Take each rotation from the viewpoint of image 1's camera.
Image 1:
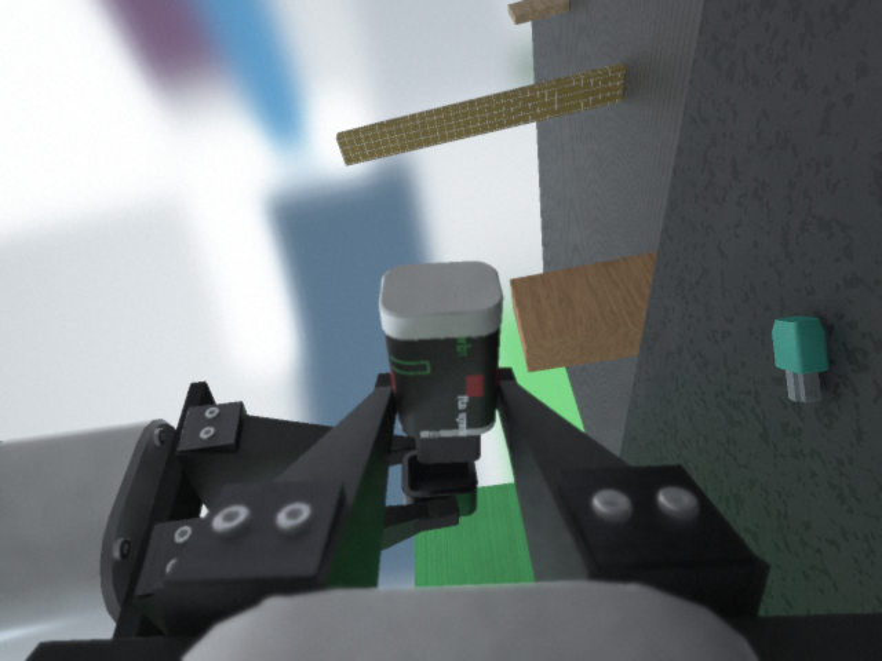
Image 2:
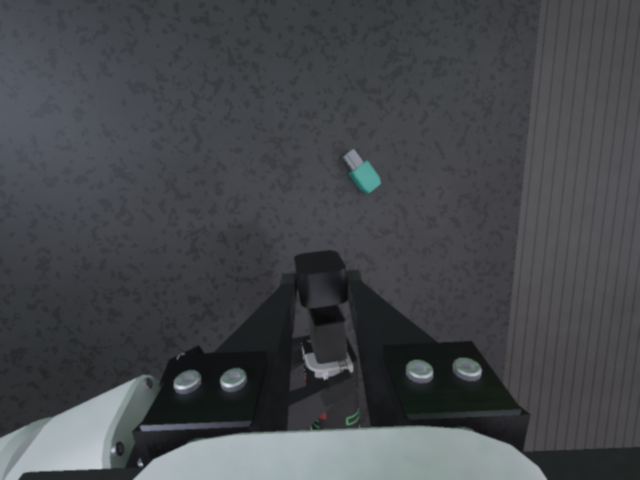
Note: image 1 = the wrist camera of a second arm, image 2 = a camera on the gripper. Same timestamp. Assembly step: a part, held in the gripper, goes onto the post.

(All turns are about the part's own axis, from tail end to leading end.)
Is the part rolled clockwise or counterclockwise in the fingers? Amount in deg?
clockwise, 7°
